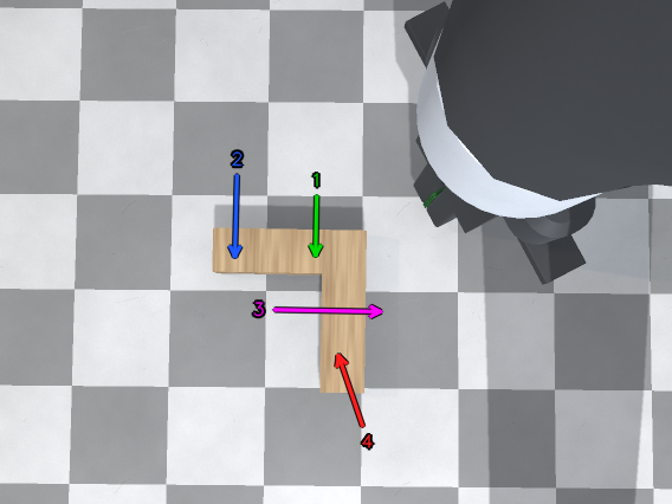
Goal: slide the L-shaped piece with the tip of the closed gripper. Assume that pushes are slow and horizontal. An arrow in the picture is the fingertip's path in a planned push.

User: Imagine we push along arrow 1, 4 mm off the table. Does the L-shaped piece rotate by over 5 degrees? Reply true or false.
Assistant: false
